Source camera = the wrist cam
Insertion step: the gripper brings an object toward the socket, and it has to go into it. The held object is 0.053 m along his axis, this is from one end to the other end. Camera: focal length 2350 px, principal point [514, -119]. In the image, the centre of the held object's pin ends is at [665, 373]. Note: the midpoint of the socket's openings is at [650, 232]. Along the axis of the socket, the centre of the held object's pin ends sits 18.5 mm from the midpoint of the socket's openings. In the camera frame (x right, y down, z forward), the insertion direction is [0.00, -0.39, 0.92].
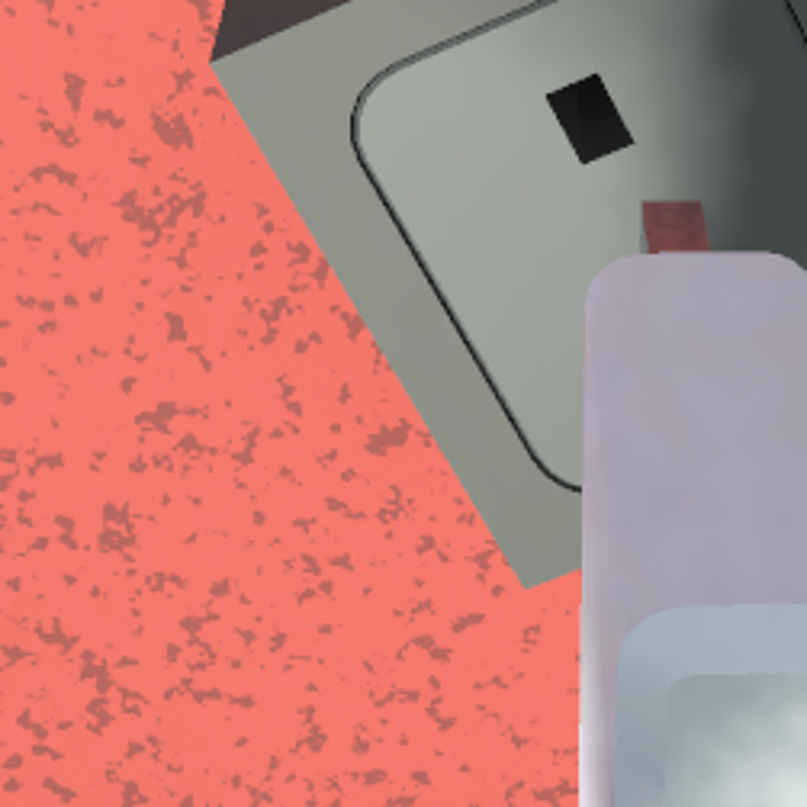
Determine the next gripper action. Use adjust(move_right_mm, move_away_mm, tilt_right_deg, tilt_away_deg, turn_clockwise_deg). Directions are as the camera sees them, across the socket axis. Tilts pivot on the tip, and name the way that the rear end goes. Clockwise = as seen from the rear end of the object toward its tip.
adjust(-0.1, 0.0, -1, 0, -26)
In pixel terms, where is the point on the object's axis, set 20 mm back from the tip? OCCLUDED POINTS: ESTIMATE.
[691, 561]
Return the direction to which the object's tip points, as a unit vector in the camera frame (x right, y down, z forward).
[-0.02, -0.39, 0.92]
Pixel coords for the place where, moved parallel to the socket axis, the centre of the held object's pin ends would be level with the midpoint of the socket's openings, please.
[651, 233]
